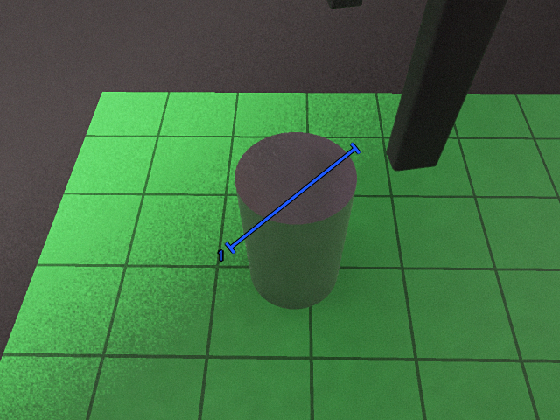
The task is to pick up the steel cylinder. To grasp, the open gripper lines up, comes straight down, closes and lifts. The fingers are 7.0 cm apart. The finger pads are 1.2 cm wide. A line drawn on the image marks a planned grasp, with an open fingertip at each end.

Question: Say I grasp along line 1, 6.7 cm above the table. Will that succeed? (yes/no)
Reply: yes
